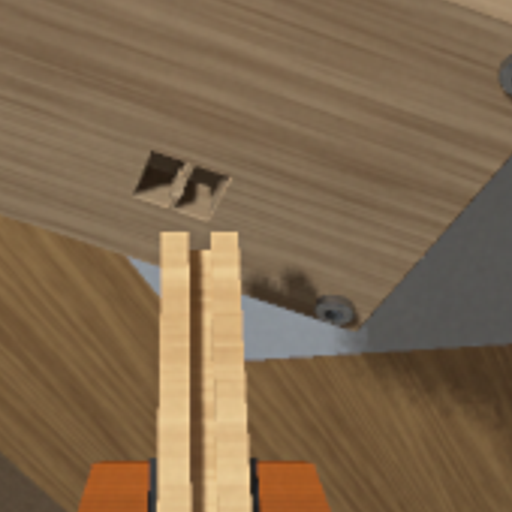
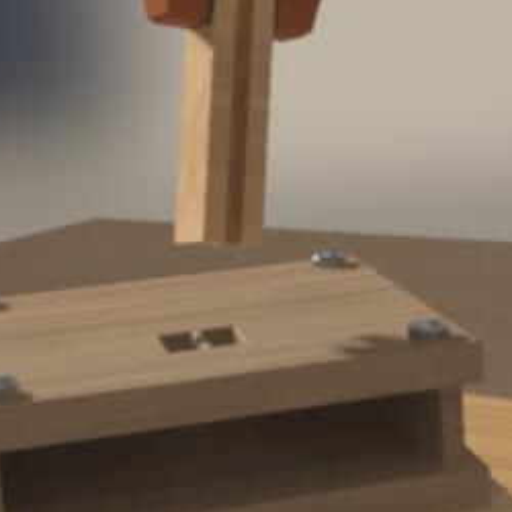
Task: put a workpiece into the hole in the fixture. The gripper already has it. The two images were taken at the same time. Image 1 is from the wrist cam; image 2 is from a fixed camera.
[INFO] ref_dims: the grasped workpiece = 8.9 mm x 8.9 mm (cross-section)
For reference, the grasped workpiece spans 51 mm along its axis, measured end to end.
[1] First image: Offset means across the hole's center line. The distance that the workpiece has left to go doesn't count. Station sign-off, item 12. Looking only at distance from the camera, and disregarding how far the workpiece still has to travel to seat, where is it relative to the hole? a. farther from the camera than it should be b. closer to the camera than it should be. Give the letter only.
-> b

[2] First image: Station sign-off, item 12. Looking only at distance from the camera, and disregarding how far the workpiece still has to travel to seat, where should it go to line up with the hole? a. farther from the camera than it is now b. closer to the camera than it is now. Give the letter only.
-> a

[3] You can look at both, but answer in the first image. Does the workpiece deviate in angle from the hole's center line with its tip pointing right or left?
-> Left

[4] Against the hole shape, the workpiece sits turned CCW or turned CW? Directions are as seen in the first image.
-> CCW

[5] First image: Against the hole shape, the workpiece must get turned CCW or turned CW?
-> CW

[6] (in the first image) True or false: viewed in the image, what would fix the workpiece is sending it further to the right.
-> False

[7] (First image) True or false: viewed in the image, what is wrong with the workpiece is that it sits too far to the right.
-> True

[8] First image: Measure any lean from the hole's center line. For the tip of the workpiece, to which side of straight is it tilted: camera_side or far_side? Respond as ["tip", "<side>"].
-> ["tip", "far_side"]

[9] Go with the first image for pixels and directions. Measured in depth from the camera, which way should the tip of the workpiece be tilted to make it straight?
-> Toward the camera
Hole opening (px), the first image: [180, 187]
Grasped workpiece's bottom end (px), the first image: [199, 256]
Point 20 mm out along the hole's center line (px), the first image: [146, 318]
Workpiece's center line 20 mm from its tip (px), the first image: [201, 396]
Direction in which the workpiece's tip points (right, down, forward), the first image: [0.00, -0.70, 0.71]
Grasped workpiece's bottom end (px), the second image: [218, 243]
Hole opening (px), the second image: [202, 338]
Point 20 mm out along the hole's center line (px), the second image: [190, 192]
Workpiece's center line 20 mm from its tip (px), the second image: [225, 98]
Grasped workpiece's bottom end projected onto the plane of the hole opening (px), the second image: [224, 328]
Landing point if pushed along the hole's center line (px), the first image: [217, 179]

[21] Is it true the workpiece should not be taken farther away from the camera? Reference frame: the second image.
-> Yes
